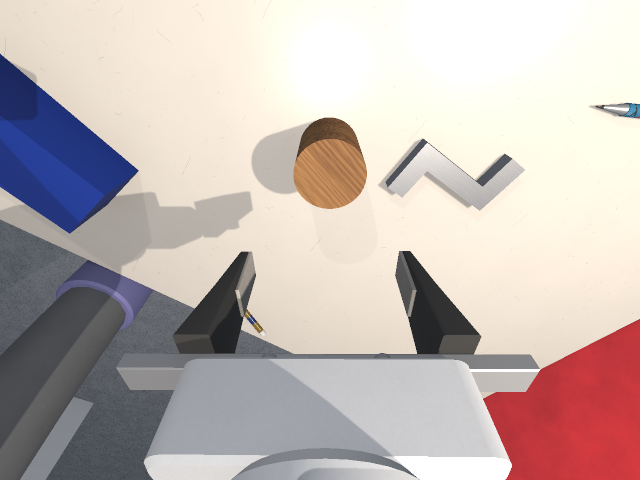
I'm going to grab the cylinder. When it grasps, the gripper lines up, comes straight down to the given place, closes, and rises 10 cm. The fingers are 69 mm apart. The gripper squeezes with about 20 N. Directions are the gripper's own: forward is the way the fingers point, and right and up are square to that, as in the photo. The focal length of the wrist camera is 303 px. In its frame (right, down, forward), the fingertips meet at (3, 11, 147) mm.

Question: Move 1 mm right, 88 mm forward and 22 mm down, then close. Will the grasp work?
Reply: No

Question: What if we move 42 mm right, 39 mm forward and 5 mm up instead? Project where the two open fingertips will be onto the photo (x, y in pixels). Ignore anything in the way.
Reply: (338, 215) and (458, 214)

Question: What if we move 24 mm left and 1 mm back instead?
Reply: (204, 264) and (346, 264)

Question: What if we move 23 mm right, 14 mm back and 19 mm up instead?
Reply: (297, 247) and (466, 246)

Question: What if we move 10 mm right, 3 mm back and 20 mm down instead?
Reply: (277, 297) and (412, 297)
